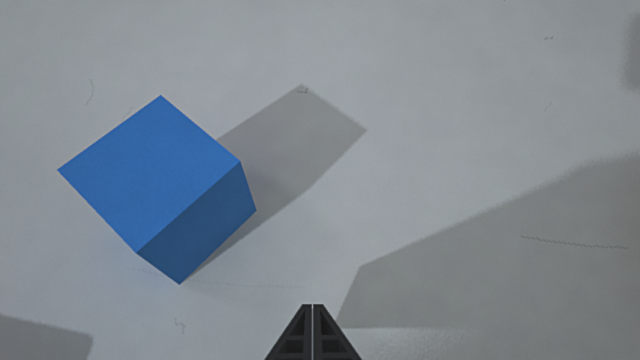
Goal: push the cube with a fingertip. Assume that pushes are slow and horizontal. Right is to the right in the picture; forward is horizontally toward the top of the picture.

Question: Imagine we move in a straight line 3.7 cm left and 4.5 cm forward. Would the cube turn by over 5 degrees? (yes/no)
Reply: yes
